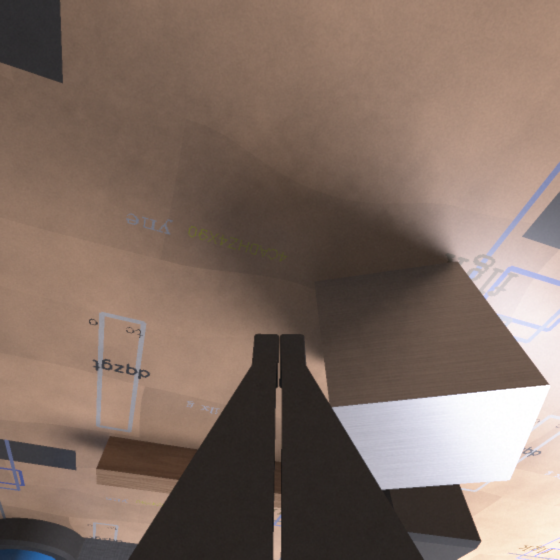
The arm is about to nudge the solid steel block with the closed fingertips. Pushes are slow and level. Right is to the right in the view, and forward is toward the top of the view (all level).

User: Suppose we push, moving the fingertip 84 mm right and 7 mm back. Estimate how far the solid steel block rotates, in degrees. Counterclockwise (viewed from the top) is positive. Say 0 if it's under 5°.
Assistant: -11

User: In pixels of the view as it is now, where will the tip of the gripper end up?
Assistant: [536, 359]

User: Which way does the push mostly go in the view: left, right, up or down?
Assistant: right

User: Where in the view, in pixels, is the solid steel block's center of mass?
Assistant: [403, 371]

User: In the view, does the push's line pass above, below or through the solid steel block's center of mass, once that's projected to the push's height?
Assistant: Above it

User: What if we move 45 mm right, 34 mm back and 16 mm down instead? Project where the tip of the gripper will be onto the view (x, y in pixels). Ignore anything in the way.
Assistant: [388, 374]

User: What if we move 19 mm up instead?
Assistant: [278, 393]
